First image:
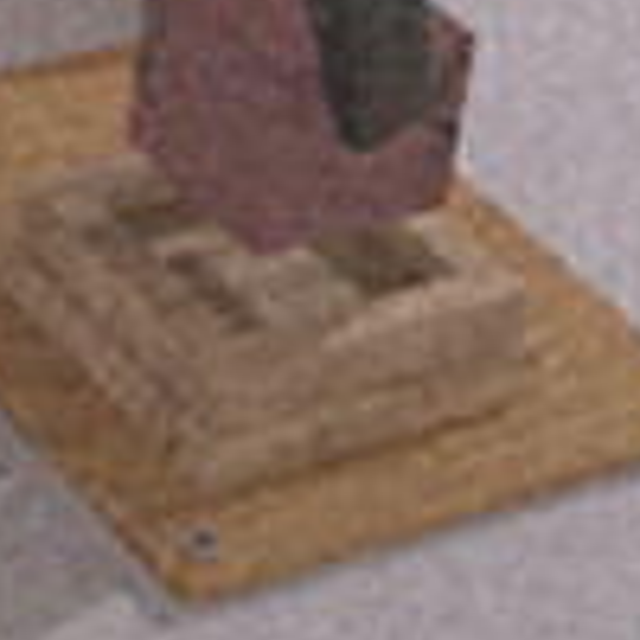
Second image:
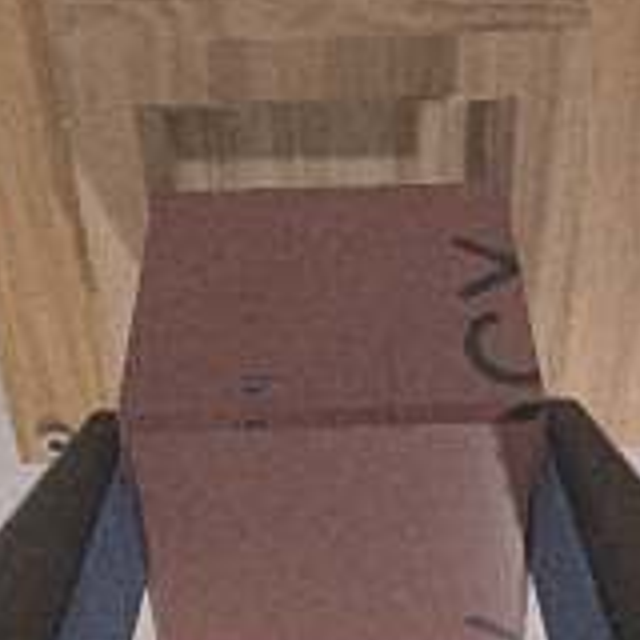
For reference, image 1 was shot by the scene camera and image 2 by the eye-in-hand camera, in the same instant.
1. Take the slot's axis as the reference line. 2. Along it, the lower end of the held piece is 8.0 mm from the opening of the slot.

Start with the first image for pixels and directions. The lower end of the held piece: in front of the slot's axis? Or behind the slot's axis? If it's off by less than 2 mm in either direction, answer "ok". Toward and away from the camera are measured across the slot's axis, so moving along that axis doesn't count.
ok
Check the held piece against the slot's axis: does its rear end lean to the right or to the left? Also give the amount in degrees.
Left, 0.1 deg
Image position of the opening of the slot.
(274, 234)
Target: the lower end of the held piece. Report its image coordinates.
(284, 178)
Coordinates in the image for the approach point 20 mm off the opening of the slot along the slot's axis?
(296, 93)
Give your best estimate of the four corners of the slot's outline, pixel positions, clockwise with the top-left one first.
(111, 198), (304, 149), (439, 269), (242, 324)
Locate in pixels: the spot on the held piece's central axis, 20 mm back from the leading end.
(306, 35)
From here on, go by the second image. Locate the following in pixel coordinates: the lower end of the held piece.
(332, 308)
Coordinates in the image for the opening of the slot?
(331, 246)
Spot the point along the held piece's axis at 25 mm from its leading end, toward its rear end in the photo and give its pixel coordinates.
(337, 553)
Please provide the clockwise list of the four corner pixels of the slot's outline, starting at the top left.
(159, 123), (494, 113), (482, 353), (190, 362)
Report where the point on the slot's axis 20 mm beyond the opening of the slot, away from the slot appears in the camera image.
(333, 411)
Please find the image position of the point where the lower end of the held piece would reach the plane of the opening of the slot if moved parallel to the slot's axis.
(332, 248)
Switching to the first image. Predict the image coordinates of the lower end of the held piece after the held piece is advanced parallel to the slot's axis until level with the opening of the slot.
(275, 233)
